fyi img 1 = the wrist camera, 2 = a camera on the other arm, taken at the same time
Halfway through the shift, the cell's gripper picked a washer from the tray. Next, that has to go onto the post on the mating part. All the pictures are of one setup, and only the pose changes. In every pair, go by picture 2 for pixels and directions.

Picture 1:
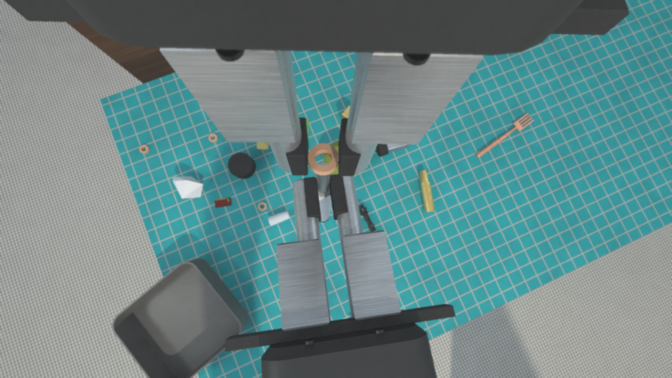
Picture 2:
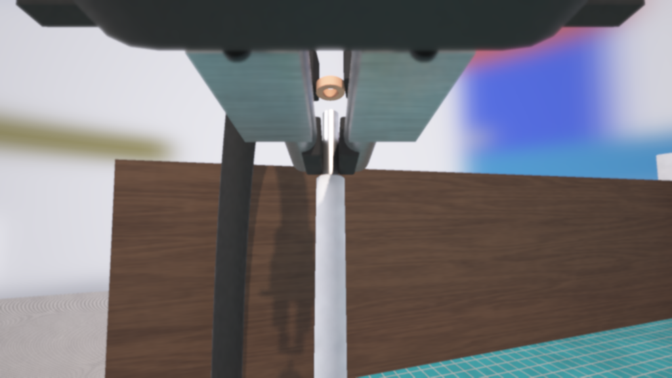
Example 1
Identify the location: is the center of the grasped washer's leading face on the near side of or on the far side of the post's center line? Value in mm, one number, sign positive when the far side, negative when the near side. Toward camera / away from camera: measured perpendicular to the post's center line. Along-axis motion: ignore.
0.0

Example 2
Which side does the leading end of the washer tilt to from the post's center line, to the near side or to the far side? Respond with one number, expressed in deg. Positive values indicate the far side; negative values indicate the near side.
0
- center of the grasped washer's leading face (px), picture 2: [330, 93]
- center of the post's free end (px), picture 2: [330, 113]

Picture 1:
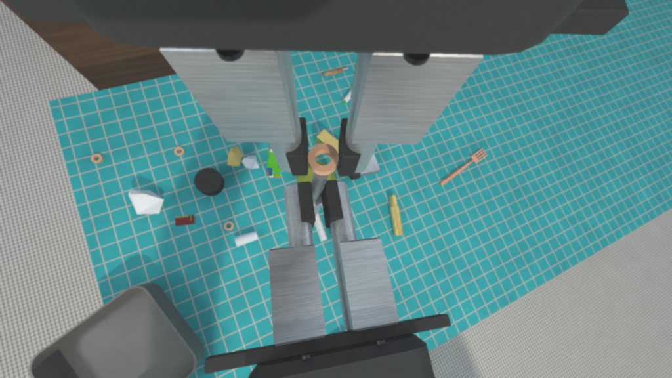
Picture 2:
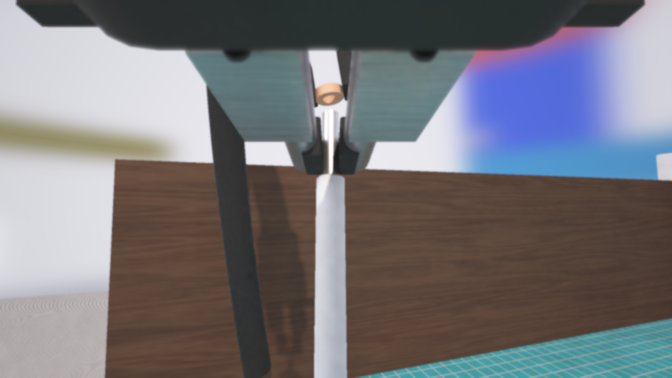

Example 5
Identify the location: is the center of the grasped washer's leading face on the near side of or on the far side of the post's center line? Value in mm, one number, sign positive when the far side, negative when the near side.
1.8

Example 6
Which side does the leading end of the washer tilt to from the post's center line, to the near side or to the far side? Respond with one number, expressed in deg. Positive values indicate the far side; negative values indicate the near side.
5
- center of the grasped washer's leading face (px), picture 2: [330, 99]
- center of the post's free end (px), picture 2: [330, 113]
